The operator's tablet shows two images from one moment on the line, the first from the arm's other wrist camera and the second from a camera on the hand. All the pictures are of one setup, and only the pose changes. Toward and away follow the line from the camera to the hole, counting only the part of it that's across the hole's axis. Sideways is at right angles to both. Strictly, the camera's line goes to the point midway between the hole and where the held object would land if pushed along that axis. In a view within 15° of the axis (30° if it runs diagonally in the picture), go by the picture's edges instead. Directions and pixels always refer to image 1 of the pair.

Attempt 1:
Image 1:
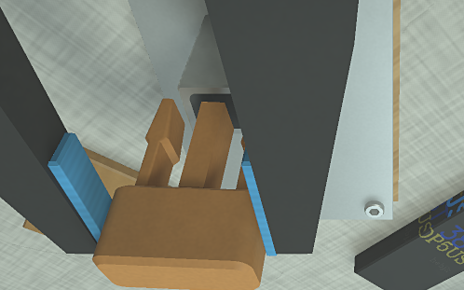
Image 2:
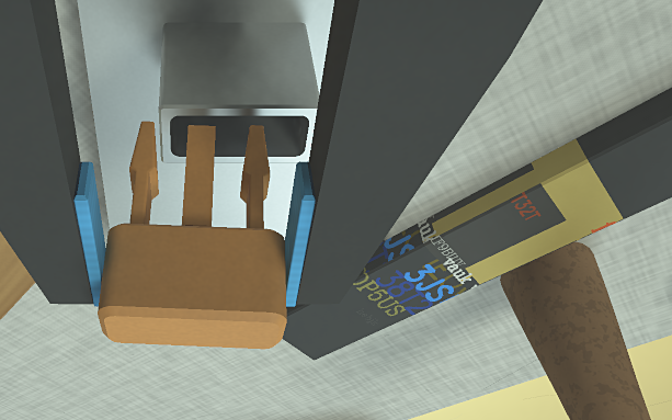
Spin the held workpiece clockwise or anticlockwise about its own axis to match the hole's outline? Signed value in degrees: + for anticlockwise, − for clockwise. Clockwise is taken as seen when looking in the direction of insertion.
0.4

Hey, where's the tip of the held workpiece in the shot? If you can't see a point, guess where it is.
[218, 114]

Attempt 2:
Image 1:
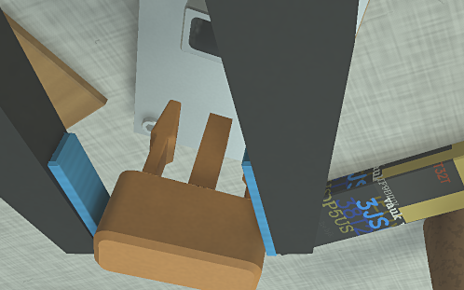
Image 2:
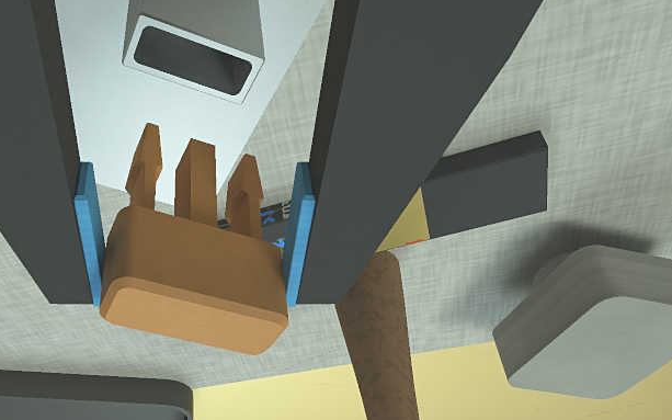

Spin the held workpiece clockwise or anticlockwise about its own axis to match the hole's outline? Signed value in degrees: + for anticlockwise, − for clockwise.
0.0

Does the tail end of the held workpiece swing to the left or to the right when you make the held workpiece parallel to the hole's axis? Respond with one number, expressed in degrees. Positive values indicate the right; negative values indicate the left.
0.0

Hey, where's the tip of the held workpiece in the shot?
[219, 128]

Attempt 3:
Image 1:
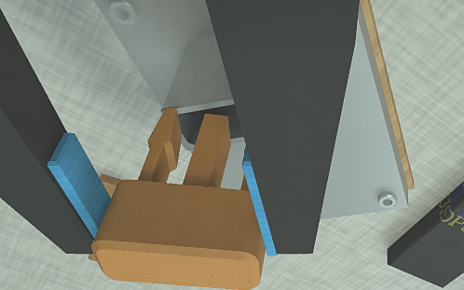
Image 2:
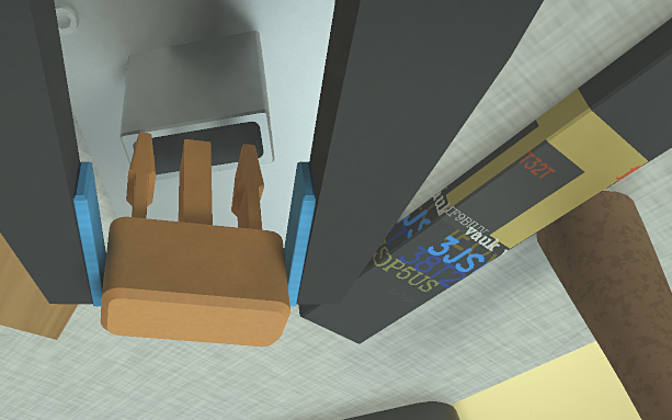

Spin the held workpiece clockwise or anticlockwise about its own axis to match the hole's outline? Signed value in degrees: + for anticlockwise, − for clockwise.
19.4

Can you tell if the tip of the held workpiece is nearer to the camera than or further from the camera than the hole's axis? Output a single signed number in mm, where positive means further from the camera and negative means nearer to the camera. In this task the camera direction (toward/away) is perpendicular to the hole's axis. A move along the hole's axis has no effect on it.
-2.3

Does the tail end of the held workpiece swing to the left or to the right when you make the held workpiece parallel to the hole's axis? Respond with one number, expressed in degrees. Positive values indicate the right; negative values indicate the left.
0.0

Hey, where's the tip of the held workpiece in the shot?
[218, 128]

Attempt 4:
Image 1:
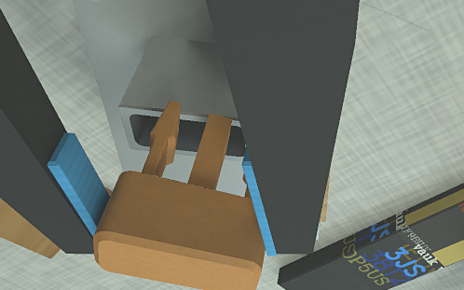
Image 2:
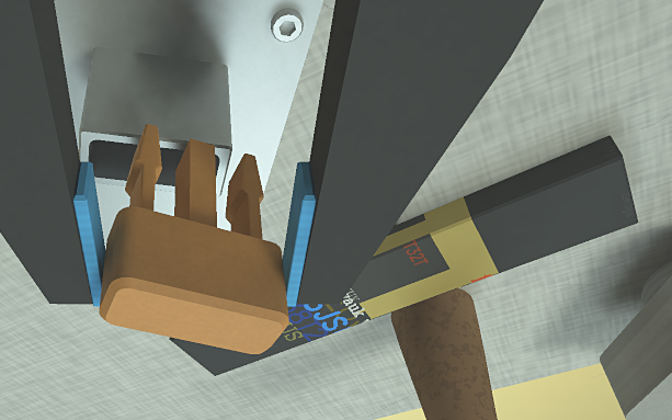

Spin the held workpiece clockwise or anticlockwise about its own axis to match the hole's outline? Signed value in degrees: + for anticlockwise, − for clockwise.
11.5

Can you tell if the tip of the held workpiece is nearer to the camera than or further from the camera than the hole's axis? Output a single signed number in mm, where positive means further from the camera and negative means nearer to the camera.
-6.2

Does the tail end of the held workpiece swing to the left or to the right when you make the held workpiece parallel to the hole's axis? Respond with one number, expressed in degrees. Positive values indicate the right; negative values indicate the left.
0.0

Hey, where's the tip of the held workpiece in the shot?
[219, 128]
